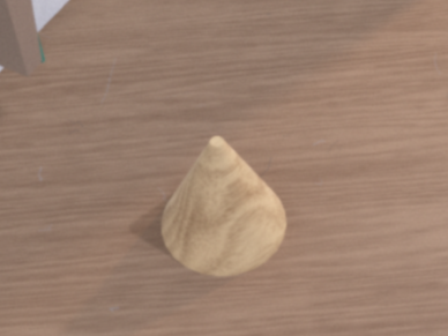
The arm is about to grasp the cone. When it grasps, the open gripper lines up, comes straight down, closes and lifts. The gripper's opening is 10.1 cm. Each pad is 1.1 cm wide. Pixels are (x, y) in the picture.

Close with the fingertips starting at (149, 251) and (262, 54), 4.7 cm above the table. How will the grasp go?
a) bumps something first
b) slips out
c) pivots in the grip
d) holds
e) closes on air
d
